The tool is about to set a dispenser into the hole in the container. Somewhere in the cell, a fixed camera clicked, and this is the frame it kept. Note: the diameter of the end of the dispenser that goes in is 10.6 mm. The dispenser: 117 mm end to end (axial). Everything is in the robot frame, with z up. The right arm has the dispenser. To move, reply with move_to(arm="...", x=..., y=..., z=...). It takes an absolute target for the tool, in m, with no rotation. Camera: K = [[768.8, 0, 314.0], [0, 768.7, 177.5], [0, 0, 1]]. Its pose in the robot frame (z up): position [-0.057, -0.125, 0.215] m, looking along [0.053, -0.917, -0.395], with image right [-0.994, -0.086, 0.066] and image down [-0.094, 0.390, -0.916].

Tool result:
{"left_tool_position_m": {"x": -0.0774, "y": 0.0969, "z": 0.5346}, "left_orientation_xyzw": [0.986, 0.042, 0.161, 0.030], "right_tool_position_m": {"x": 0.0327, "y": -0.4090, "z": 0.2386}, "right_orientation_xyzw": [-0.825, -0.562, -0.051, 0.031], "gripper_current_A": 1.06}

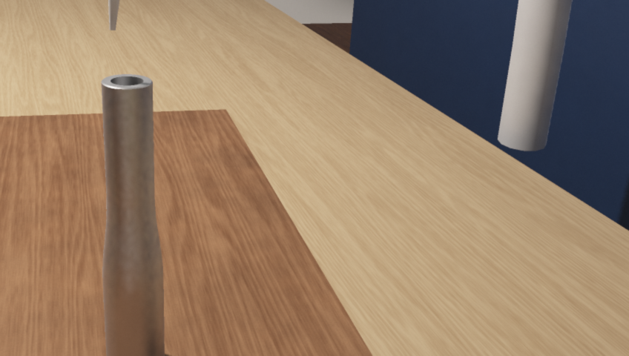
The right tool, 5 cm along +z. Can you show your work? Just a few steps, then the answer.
Now at {"x": 0.0327, "y": -0.4090, "z": 0.2386}
Move by {"x": 0.0000, "y": 0.0000, "z": 0.0500}
x: 0.0327 + 0.0000 = 0.0327
y: -0.4090 + 0.0000 = -0.4090
z: 0.2386 + 0.0500 = 0.2886
Answer: move_to(arm="right", x=0.0327, y=-0.4090, z=0.2886)
